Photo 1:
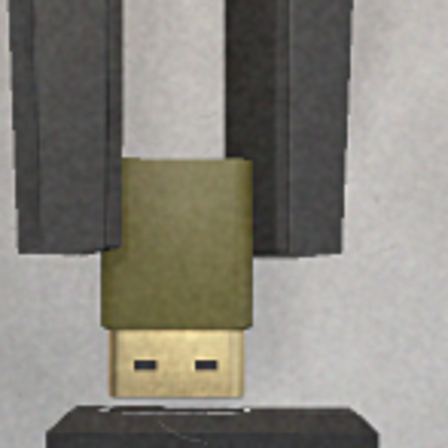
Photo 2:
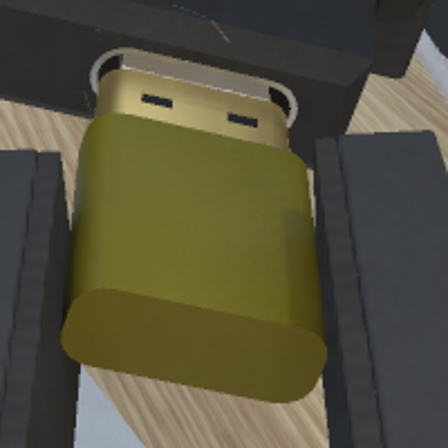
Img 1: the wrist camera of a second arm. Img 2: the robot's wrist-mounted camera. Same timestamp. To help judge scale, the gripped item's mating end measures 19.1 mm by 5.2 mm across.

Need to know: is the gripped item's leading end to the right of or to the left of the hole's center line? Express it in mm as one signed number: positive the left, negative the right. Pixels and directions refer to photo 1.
0

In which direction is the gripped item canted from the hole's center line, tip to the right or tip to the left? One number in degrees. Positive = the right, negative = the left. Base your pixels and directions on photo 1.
0

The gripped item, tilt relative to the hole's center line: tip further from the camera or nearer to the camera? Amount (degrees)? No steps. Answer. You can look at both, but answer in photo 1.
further, 1 degree

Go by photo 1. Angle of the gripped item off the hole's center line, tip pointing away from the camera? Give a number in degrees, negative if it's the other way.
1

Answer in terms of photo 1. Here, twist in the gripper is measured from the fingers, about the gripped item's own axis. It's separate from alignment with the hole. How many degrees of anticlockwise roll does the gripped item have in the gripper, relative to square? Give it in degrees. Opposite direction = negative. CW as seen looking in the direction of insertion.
-19

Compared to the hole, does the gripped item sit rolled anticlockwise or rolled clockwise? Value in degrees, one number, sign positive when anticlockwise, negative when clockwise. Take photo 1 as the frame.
0

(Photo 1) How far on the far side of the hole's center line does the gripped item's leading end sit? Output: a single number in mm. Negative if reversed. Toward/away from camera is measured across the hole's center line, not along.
0
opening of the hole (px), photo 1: (175, 410)
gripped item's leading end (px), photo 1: (176, 396)
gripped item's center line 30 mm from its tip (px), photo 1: (177, 184)
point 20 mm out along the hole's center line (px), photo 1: (176, 267)
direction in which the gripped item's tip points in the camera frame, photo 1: [0.00, 1.00, -0.02]
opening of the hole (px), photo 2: (194, 93)
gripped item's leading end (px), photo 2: (192, 105)
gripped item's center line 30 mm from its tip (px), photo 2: (194, 320)
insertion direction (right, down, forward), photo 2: [-0.01, -0.47, 0.88]
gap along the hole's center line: 2 mm
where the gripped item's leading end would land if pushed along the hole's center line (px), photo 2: (192, 94)
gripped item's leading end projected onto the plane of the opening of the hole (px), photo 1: (176, 409)
